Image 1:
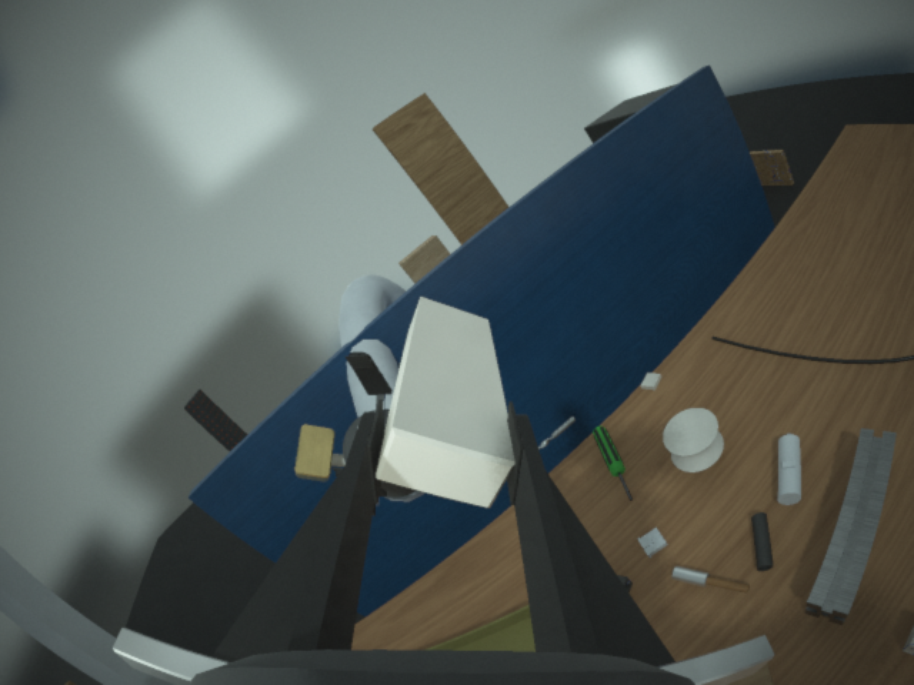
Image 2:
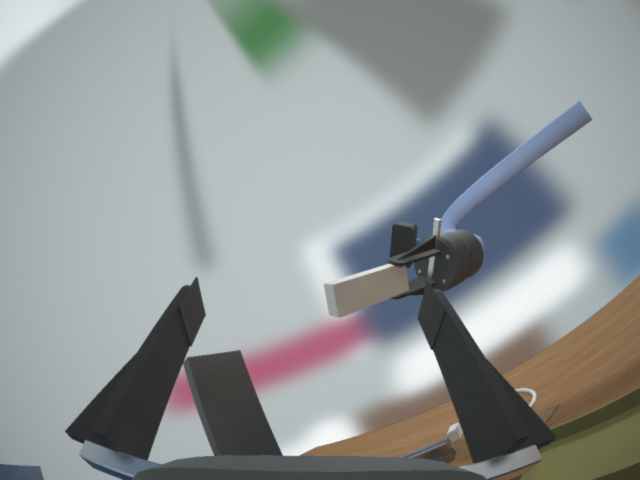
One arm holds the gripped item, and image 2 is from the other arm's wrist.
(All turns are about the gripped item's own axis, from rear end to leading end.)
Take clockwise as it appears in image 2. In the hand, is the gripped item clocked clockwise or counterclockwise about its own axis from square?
Counterclockwise
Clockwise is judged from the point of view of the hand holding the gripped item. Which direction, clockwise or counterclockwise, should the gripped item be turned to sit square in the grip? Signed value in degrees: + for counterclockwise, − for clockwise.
18.6
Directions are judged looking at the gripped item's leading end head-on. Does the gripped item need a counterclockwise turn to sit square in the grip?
No
